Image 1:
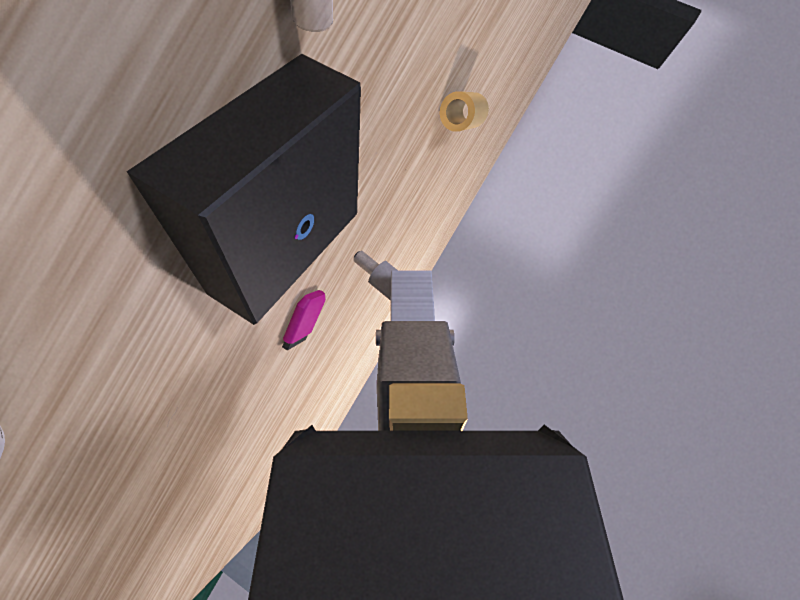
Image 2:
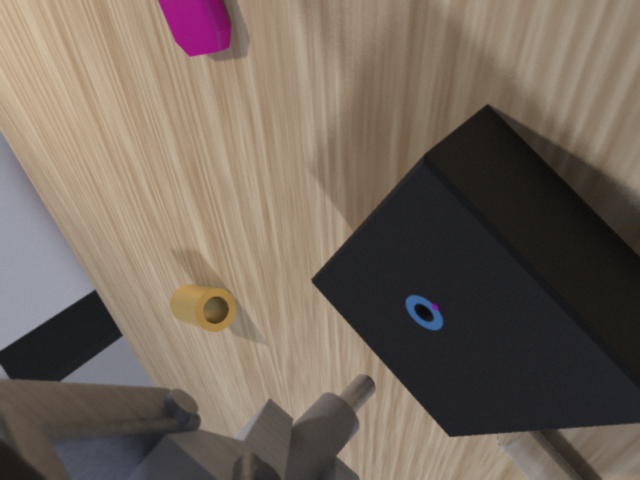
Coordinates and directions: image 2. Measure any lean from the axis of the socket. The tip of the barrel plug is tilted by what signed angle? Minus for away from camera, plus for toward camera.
-9°
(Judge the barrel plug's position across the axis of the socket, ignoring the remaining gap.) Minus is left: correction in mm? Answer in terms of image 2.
-1.1 mm
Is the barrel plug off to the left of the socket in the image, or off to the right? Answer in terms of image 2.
It's off to the right.
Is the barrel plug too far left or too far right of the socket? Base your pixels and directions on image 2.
right
